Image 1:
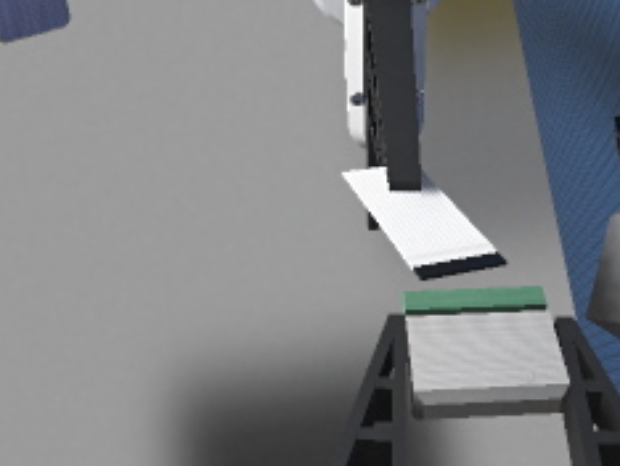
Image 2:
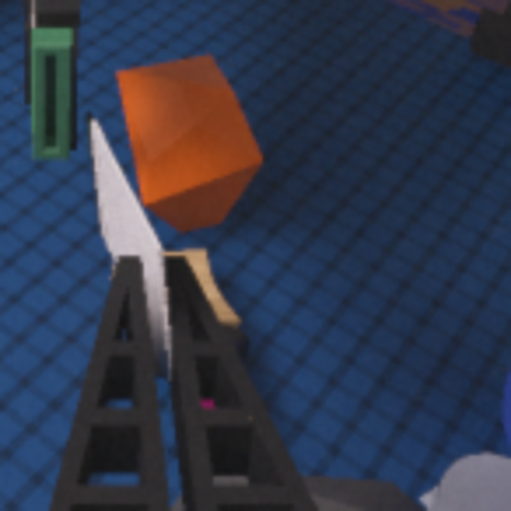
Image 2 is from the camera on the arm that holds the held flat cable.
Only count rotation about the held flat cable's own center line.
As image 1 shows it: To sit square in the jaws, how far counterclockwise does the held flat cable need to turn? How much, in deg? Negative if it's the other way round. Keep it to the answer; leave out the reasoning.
6

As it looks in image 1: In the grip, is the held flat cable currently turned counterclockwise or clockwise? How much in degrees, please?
clockwise, 6 degrees

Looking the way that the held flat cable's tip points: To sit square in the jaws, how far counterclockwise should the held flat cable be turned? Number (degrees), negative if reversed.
-6
